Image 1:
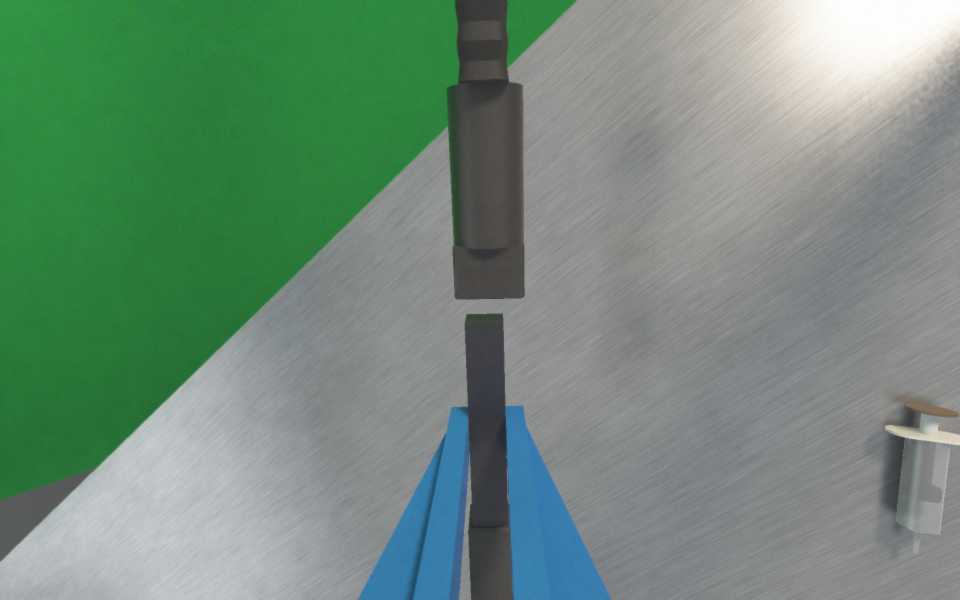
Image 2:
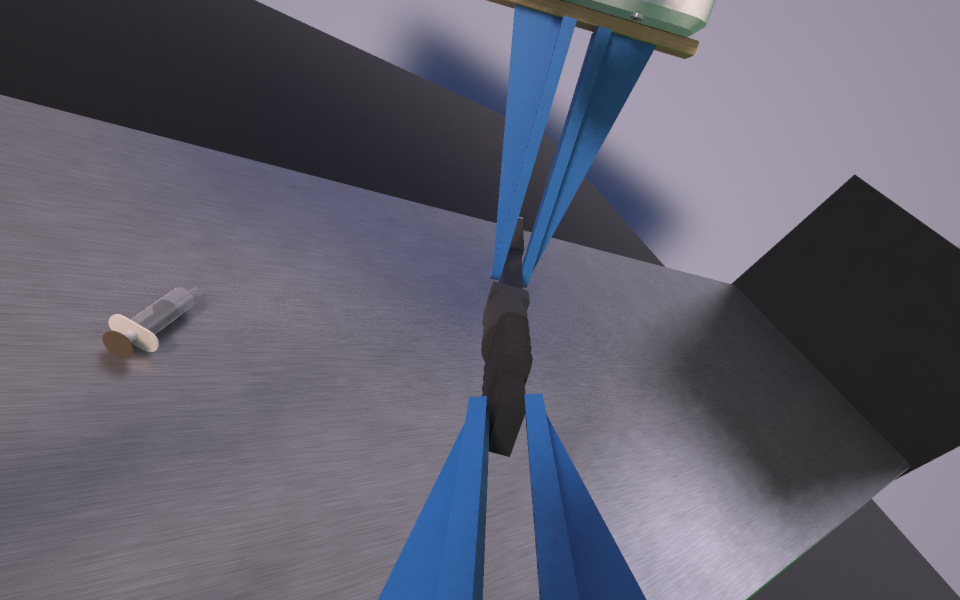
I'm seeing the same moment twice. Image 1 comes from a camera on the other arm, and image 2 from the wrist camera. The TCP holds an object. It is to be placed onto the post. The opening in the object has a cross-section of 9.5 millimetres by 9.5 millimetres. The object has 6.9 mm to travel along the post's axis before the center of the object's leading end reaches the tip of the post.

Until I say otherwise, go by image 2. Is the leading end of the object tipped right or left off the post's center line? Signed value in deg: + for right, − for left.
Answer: -1
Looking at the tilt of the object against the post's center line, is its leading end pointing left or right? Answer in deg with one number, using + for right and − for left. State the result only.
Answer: -1
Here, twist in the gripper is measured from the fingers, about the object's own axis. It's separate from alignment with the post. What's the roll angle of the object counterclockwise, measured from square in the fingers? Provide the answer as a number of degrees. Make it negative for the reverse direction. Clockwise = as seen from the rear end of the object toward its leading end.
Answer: -20
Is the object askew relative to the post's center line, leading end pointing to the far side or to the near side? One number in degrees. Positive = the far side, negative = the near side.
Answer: +4
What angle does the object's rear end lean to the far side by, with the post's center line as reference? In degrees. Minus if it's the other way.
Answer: -4
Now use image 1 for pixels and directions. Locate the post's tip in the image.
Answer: x=484, y=318
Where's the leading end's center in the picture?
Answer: x=490, y=289
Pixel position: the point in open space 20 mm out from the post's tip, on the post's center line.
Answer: x=481, y=236
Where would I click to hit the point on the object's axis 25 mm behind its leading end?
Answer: x=487, y=184
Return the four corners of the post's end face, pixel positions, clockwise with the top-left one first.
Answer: x=466, y=314, x=502, y=313, x=503, y=322, x=464, y=323
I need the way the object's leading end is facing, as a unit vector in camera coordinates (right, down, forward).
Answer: [0.03, 0.96, 0.28]
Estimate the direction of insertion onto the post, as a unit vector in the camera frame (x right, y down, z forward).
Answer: [0.03, 0.98, 0.21]
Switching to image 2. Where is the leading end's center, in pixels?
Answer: x=505, y=302
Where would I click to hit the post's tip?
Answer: x=509, y=296
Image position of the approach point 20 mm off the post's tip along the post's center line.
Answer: x=509, y=315
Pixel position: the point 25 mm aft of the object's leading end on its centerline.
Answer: x=505, y=324
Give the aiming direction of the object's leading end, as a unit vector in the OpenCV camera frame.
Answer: [0.05, -0.33, 0.94]
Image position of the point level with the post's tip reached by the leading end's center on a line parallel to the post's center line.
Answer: x=506, y=296
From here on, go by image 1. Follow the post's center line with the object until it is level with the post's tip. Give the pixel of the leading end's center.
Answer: x=490, y=317
